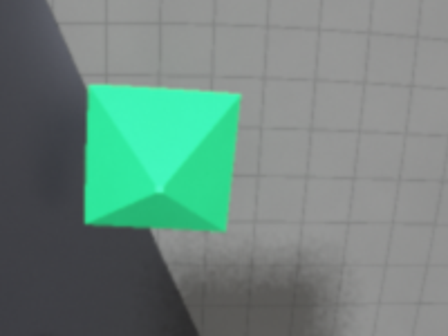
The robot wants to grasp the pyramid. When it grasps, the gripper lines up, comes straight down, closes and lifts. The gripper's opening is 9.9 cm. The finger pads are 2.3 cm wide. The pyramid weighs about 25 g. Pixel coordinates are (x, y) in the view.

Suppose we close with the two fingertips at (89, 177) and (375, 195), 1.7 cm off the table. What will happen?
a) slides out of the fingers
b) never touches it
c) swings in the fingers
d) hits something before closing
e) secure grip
a
